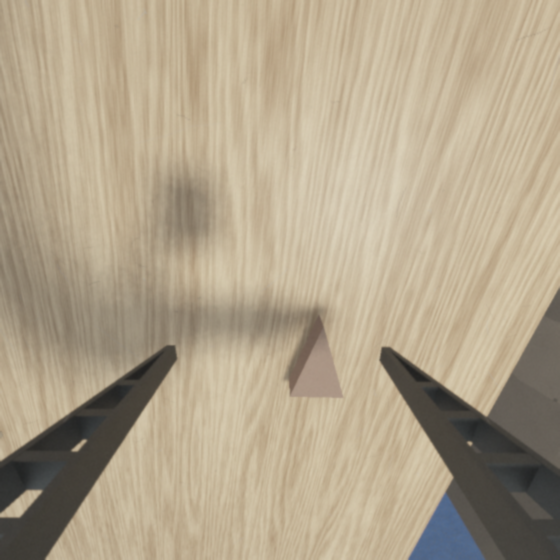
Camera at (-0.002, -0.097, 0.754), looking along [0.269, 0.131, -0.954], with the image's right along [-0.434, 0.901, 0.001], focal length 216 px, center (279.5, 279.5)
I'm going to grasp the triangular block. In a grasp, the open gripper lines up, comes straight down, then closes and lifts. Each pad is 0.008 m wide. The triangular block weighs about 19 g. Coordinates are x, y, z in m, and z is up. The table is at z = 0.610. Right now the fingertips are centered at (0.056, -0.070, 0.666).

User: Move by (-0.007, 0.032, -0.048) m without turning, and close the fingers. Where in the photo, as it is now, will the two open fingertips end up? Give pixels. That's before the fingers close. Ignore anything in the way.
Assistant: (255, 319) and (394, 320)

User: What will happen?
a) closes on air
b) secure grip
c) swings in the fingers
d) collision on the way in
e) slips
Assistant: b
